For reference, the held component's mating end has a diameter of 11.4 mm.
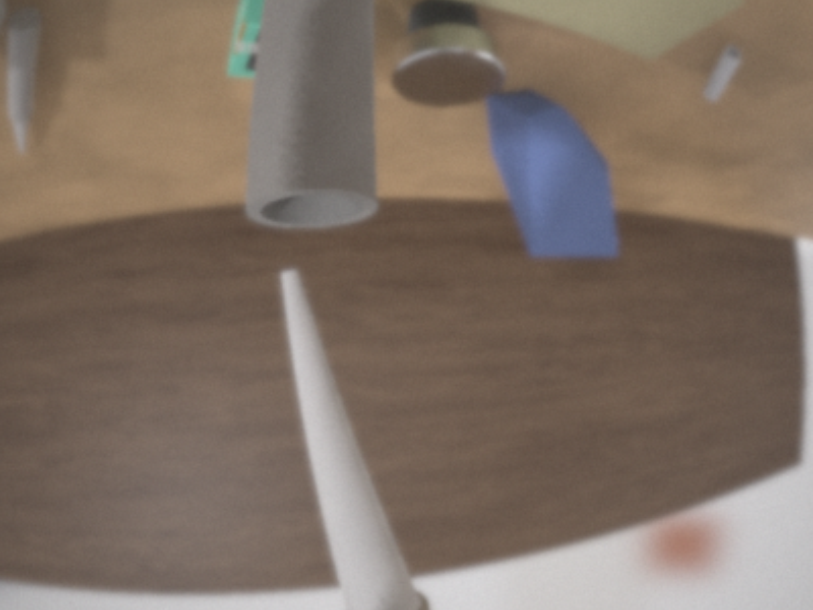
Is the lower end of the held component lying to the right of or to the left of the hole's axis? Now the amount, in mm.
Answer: left, 3.1 mm
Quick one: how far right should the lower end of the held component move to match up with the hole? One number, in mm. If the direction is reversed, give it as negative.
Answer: 3.1
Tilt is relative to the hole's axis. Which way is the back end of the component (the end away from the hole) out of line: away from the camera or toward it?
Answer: Away from the camera
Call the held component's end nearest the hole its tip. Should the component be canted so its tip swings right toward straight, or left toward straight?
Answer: Right
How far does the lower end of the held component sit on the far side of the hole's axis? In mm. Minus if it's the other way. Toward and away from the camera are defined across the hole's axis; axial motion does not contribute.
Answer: -1.1
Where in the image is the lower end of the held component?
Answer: [289, 271]
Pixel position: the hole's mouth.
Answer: [311, 211]
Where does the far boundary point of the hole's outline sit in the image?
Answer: [310, 224]
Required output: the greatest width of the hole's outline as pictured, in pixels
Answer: 103 px
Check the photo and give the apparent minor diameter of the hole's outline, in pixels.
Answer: 30 px
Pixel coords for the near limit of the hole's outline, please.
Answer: [313, 194]
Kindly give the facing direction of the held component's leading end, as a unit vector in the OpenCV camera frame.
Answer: [-0.21, -0.97, -0.13]
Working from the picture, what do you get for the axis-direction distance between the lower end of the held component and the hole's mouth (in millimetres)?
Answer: 8.4 mm
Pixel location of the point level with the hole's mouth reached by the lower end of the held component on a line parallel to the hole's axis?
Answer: [288, 209]
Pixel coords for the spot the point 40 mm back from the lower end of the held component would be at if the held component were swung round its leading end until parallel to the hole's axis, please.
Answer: [317, 565]
